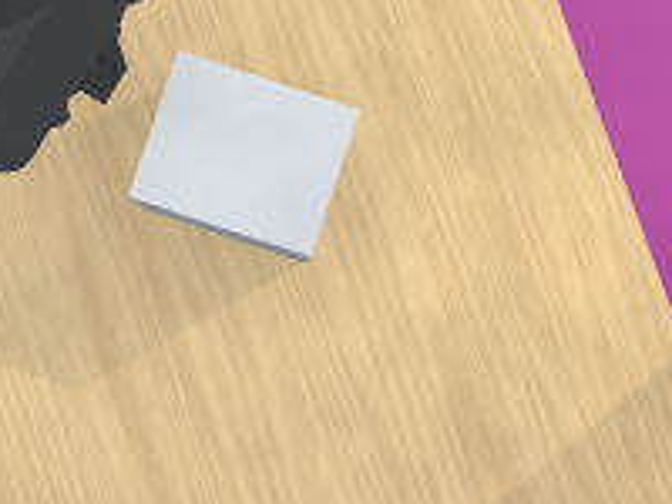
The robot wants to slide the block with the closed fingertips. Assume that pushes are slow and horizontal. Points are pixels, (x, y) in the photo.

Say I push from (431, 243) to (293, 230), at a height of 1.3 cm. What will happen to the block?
It slides, and turns clockwise by about 20° (seen from above).
